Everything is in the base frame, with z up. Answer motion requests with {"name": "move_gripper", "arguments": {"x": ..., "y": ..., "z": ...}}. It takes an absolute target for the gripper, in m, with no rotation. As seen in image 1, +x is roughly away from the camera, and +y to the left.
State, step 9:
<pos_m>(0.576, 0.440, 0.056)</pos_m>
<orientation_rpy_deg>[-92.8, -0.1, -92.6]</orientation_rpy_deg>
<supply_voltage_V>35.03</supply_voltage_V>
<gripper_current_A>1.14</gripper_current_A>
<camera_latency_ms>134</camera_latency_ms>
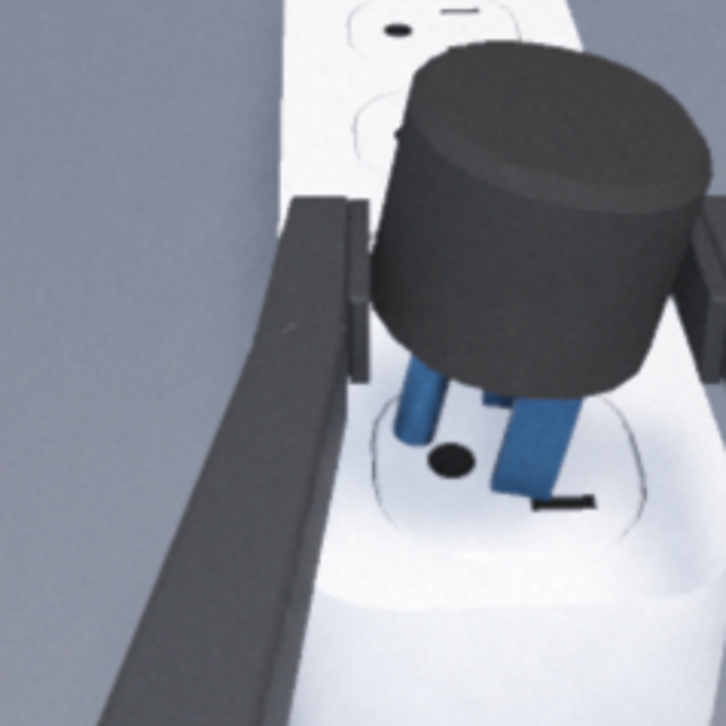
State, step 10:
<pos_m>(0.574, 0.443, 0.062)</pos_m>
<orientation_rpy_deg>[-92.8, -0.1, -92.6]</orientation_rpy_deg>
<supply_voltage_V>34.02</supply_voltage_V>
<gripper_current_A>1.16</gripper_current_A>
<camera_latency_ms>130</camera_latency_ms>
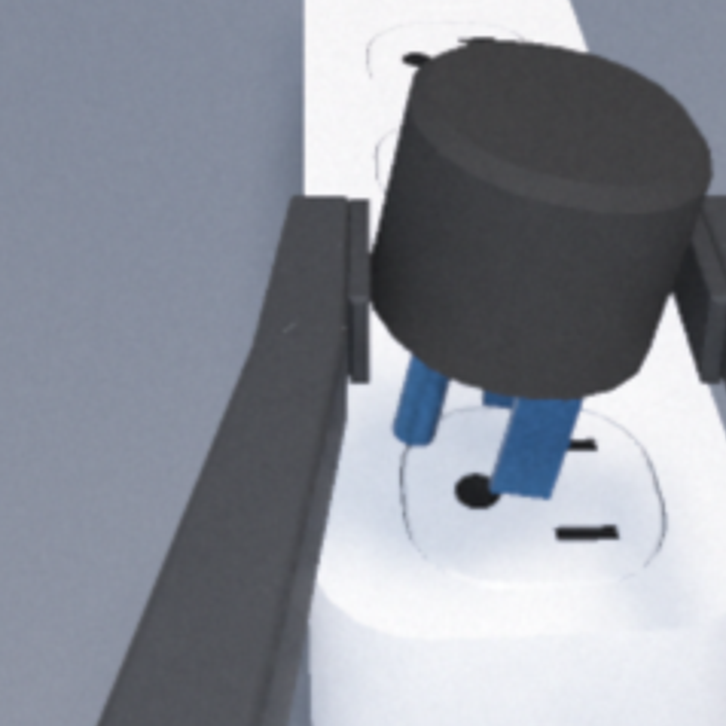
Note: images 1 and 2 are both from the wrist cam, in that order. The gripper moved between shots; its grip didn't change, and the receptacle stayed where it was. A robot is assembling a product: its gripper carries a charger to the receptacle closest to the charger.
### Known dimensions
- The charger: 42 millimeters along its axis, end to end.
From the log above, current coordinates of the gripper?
(0.574, 0.443, 0.062)
